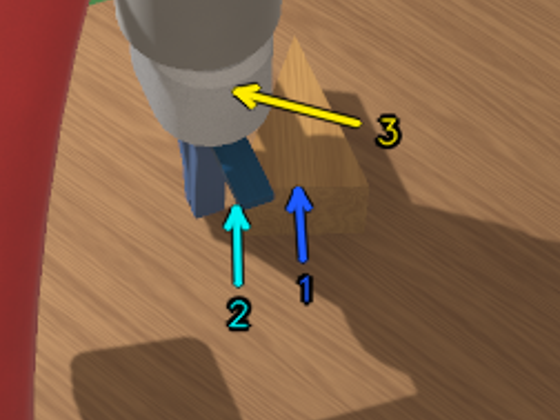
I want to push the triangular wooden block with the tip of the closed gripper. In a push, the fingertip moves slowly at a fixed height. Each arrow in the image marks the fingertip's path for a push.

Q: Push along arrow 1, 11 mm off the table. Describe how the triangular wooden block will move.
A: It slides along with almost no turn.
